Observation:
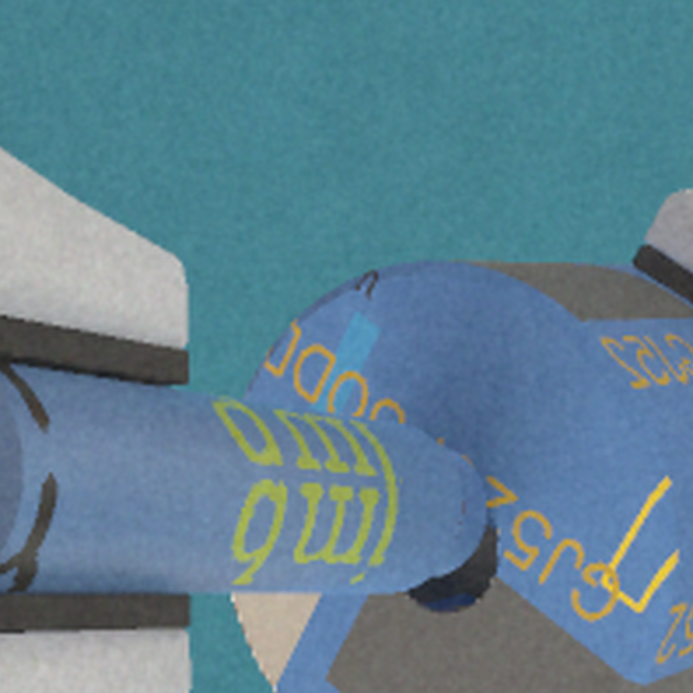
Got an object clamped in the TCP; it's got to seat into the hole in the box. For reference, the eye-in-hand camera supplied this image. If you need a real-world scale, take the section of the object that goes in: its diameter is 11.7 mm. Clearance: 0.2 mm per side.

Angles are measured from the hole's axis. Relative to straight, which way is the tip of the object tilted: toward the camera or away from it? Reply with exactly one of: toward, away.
away

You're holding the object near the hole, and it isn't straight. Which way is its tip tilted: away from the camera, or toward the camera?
away

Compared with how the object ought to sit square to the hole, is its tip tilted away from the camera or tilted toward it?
Away from the camera

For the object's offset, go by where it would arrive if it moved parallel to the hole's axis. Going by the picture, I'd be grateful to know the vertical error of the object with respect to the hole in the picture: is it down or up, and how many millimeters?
Up, 3.1 mm

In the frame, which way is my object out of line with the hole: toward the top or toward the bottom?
top

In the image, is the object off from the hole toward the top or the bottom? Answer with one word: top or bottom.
top

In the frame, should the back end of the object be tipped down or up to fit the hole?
down

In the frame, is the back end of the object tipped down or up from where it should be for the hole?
up

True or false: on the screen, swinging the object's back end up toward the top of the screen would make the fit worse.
True
